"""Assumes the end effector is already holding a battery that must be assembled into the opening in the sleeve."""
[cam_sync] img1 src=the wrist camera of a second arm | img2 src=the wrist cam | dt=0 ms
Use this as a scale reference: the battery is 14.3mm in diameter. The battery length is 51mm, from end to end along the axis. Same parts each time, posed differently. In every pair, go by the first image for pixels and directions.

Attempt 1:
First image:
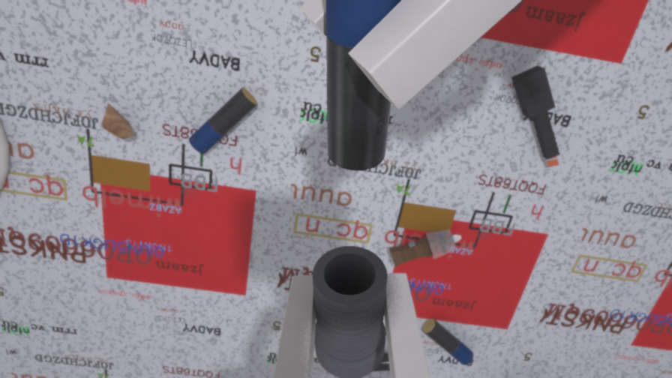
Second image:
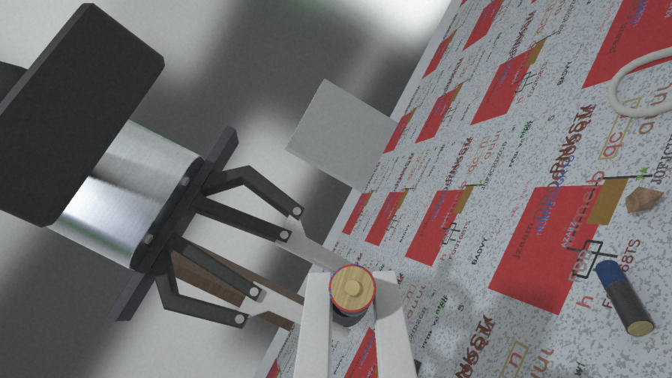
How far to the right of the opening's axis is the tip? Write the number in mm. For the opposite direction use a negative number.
+1.6

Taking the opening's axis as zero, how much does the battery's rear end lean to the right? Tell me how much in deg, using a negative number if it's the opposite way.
+1.8

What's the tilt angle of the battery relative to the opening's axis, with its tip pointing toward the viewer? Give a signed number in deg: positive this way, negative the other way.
-3.3

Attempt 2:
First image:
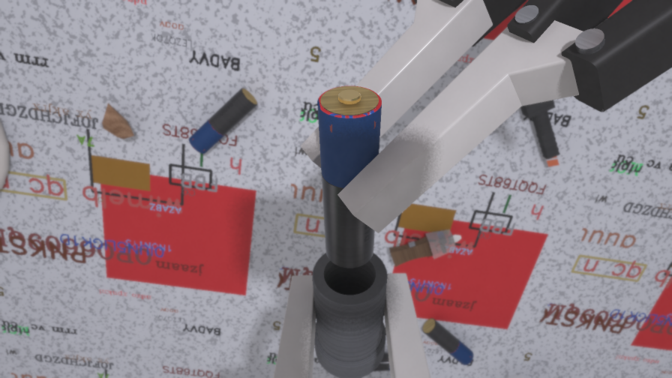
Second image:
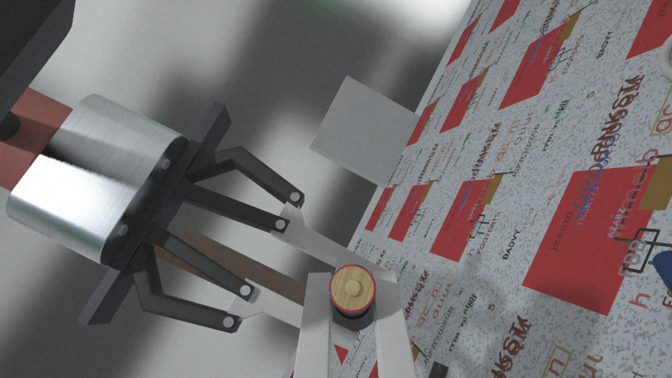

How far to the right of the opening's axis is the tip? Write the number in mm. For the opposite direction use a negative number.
0.0

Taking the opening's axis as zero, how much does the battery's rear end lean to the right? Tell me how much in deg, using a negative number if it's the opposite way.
0.0

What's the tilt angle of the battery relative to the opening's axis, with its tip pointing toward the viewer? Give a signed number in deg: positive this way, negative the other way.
0.0

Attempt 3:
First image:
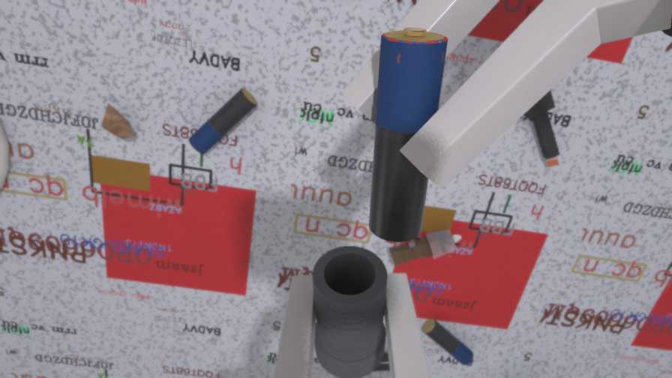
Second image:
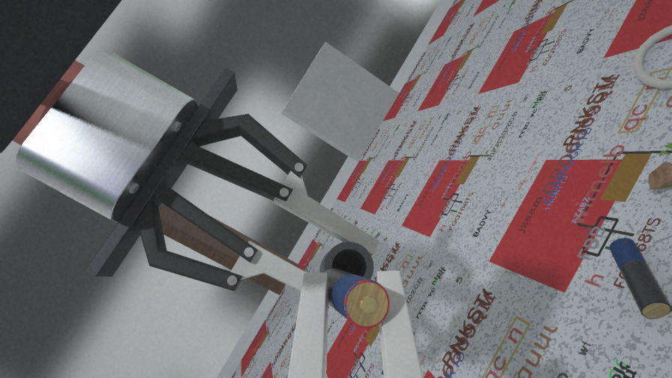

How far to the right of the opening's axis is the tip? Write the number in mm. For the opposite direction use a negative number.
+12.5

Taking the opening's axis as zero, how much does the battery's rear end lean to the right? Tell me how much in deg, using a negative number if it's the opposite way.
+1.0

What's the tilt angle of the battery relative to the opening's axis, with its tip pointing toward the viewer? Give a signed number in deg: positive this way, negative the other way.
+11.5

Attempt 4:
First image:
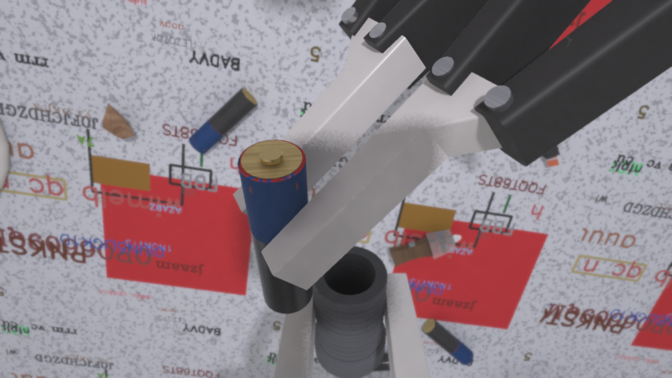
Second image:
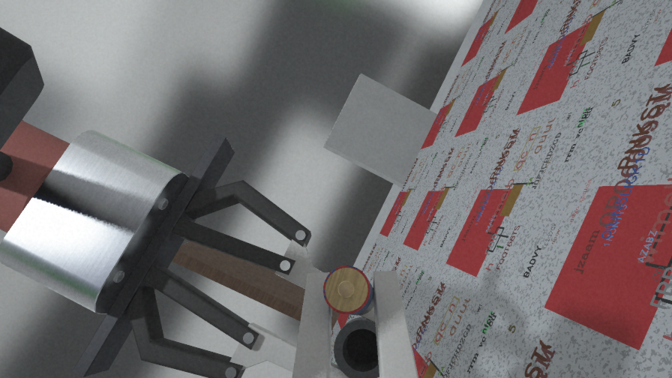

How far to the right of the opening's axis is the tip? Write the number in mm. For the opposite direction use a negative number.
-18.9

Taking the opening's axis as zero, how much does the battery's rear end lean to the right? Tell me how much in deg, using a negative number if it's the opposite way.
+1.4

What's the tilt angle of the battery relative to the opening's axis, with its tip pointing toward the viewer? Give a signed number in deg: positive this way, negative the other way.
-2.3

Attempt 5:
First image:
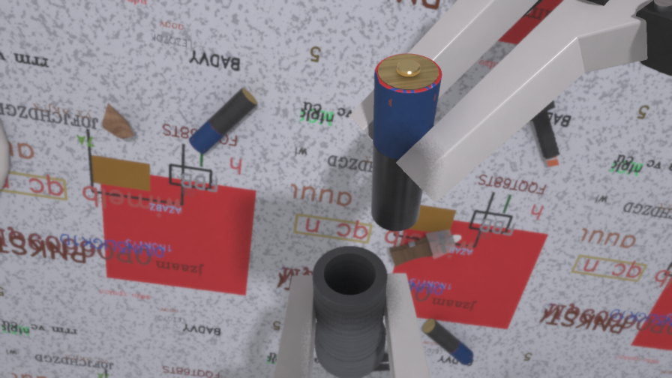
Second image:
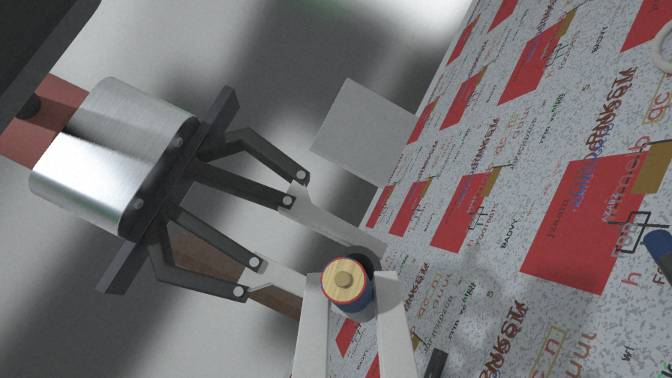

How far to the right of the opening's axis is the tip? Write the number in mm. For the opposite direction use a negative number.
+13.0

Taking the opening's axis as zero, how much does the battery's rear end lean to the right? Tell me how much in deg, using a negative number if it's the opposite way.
-0.7

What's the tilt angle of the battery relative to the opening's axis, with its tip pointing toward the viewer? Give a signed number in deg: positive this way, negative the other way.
-9.1

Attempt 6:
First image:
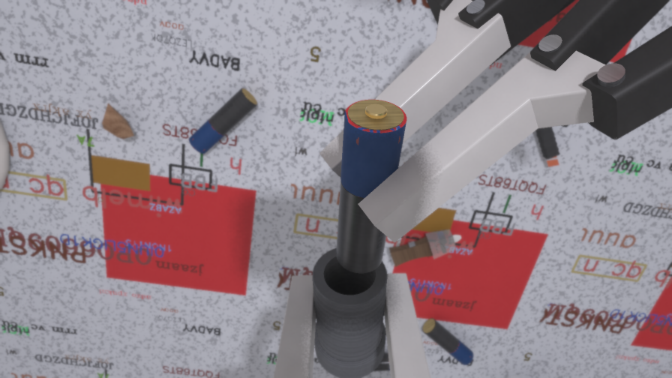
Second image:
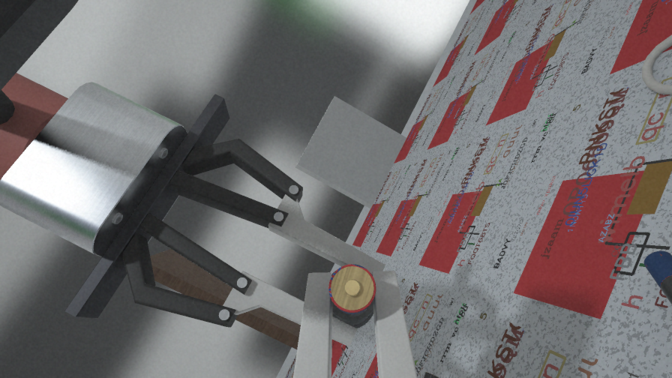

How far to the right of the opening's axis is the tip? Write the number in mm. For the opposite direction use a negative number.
+2.9

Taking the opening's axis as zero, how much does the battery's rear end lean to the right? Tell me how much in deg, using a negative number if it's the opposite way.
+3.5

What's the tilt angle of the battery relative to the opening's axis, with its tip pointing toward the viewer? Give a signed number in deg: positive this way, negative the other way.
-0.5
